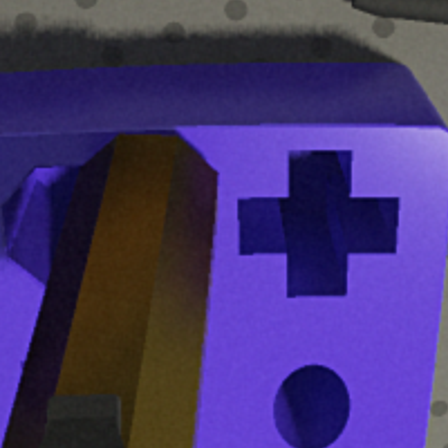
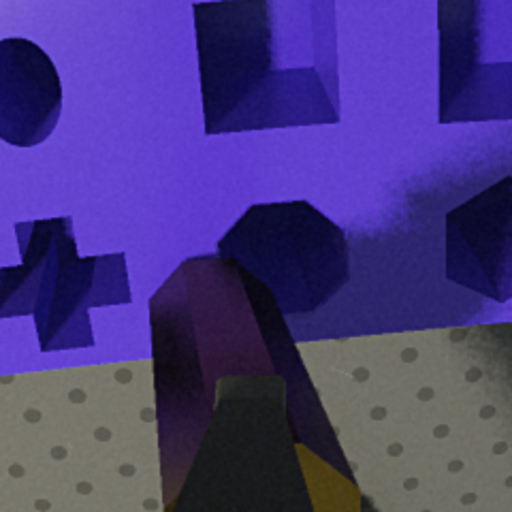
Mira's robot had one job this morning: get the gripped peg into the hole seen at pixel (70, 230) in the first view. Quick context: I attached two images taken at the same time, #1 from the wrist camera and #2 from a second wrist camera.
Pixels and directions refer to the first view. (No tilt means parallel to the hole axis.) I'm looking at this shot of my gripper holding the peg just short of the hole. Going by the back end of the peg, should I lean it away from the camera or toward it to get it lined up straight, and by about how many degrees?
Toward the camera, 11°
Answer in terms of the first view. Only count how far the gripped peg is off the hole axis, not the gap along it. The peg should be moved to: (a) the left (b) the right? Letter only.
a
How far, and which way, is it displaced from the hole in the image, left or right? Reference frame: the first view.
16.8 mm right
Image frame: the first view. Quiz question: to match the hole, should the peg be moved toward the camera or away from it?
Away from it
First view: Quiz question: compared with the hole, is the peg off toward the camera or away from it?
Toward it
